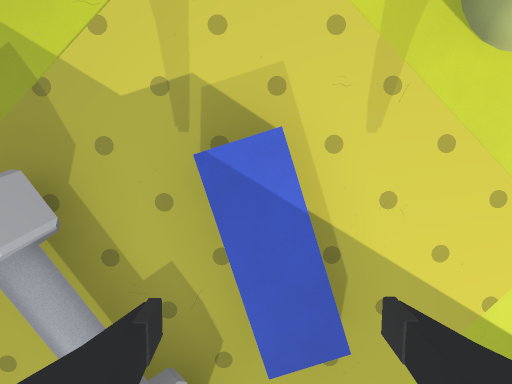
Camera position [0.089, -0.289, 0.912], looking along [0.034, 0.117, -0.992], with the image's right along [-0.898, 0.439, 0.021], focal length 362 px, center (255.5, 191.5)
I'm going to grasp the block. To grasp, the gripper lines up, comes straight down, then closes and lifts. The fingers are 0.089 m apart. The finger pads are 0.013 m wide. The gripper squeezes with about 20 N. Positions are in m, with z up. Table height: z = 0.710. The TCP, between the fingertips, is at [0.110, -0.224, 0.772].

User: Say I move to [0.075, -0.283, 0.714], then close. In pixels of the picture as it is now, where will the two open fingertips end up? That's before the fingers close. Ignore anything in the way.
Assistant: [193, 145] and [357, 146]

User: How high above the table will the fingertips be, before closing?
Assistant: 0.004 m

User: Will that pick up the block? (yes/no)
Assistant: yes

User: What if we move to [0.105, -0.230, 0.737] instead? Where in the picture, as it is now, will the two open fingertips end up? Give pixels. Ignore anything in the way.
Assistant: [181, 268] and [359, 267]

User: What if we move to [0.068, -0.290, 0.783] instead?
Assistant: [174, 118] and [426, 120]

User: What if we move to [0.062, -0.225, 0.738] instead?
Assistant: [263, 241] and [442, 240]
